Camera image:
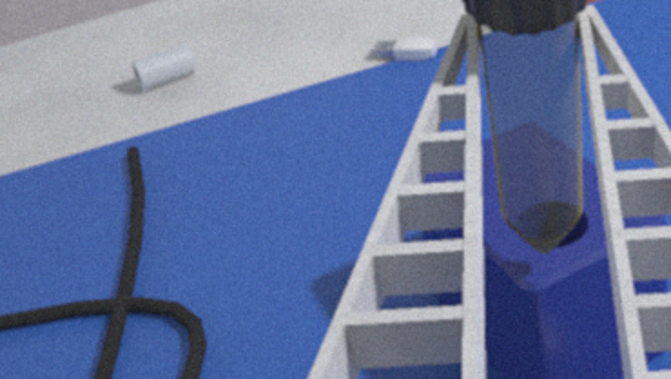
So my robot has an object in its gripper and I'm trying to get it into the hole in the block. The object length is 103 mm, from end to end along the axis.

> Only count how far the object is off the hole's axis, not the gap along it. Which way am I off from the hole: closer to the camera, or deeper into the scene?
Closer to the camera.
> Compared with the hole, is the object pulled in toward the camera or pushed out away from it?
Pulled in
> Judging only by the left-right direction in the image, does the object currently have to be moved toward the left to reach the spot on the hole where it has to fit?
No
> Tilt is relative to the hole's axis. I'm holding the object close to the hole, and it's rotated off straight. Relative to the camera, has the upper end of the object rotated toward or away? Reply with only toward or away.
toward
